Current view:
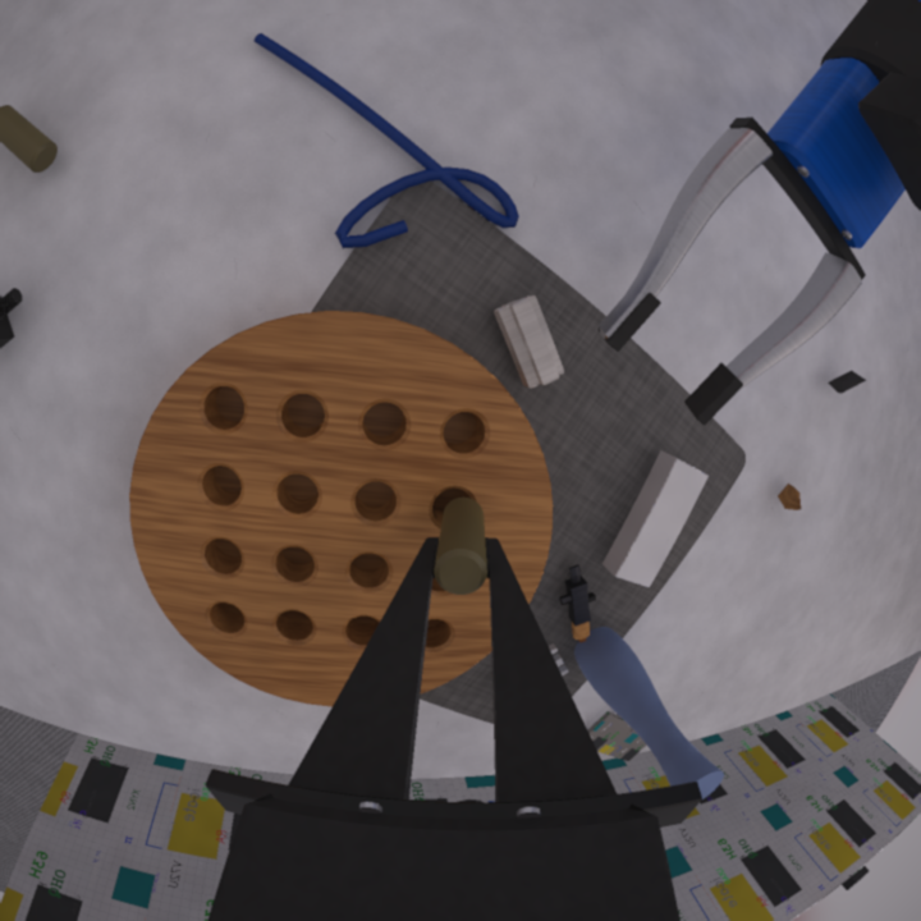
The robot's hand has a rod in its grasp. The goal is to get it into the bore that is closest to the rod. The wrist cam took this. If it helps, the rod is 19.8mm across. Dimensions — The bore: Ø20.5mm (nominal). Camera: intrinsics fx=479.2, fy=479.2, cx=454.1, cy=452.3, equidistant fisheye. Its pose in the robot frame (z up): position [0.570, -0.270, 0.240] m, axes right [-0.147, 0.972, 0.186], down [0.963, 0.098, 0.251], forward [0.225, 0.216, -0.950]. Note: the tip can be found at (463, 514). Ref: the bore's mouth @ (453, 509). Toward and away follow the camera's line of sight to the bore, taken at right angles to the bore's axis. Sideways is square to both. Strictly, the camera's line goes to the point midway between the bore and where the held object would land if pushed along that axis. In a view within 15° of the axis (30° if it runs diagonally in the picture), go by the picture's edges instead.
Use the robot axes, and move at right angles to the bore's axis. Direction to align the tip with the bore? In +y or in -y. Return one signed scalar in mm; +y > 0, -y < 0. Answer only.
-4.9

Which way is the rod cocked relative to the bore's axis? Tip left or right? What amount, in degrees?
right, 11°

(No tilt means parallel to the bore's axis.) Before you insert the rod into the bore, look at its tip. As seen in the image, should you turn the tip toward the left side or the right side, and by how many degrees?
The left side, 11 degrees

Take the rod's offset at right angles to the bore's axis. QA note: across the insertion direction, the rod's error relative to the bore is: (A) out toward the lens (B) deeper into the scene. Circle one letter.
B

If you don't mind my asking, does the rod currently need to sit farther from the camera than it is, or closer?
closer

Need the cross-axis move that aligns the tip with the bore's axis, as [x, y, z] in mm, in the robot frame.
[-1.6, -4.9, 0.0]

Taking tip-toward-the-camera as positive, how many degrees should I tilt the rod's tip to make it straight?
7 degrees

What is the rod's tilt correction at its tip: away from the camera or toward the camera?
The tip needs 7° toward the camera.

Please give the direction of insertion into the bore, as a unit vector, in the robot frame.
[0.00, 0.00, -1.00]
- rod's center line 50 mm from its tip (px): (461, 560)
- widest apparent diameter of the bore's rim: 41 px
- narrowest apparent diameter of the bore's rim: 38 px
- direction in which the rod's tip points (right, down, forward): [0.04, -0.24, 0.97]
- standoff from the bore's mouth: 2.7 mm
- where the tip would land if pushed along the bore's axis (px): (462, 512)
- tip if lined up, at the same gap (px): (454, 511)
